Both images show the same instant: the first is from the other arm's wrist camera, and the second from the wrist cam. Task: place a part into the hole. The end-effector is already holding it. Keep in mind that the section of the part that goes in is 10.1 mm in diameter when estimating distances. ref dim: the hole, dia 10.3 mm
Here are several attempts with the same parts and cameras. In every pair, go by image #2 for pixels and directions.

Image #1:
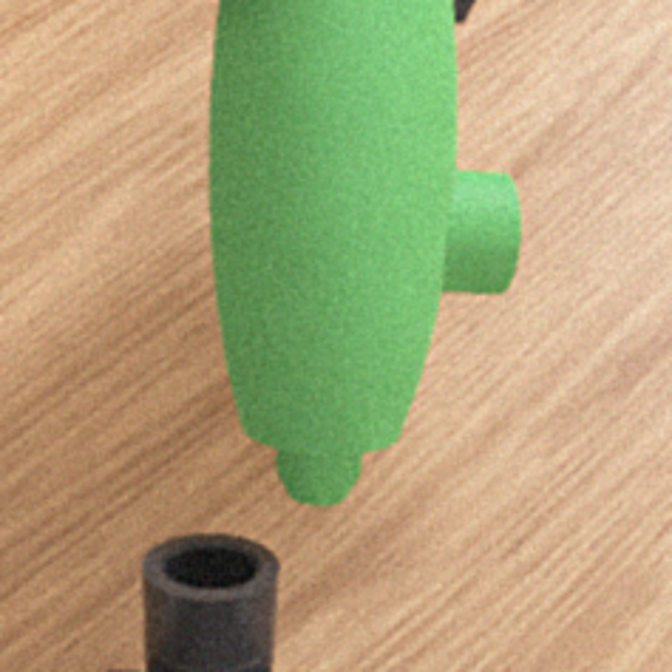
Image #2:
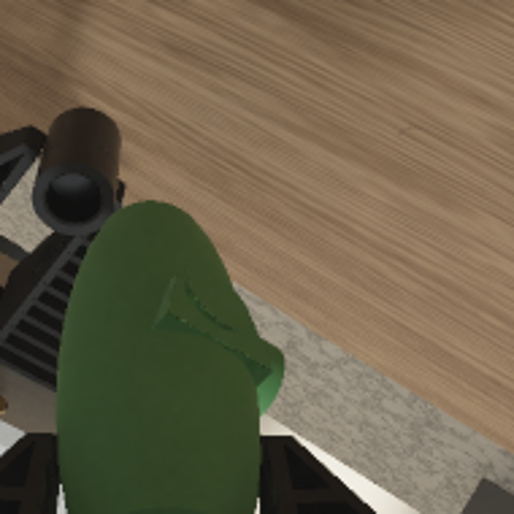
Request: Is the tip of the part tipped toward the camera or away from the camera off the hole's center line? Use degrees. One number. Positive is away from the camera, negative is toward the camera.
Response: 3

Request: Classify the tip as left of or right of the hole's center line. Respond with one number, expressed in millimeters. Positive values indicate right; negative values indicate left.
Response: 14

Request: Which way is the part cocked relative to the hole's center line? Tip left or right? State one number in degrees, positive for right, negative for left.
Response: -2

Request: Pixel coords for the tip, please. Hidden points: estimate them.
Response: (149, 223)

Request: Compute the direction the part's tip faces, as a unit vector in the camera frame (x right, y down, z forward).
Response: [-0.02, -0.48, 0.88]

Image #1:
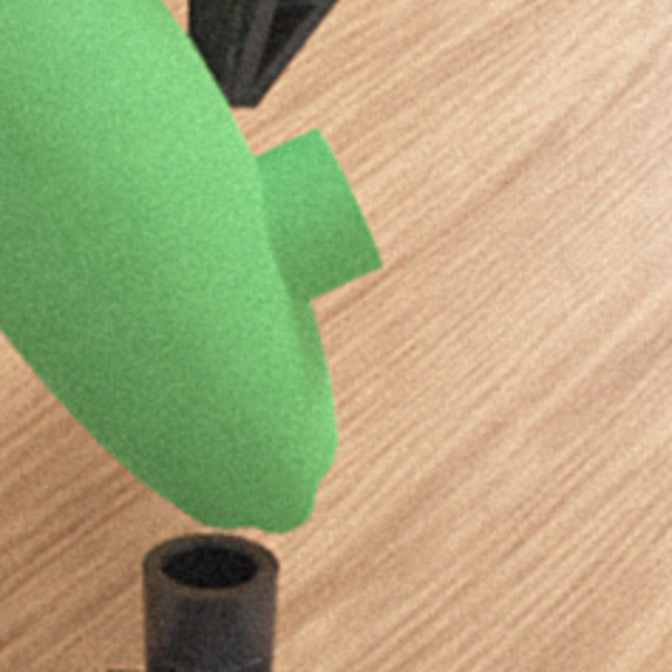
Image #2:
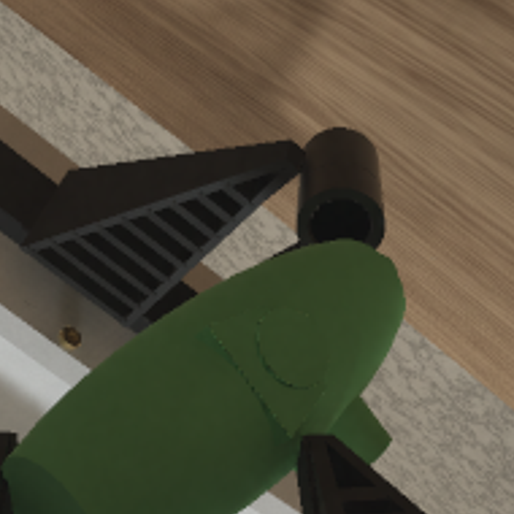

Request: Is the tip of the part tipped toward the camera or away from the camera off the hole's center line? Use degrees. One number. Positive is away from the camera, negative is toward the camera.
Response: 9

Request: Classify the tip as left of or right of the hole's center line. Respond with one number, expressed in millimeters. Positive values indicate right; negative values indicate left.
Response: 6

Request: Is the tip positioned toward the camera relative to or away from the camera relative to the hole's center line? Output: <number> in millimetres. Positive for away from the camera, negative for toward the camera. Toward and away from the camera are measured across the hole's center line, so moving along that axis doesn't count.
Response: 5

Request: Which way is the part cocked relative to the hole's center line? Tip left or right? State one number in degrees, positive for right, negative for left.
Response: 31

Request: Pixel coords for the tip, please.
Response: (380, 271)

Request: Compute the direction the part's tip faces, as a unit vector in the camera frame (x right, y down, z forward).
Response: [0.68, -0.34, 0.65]
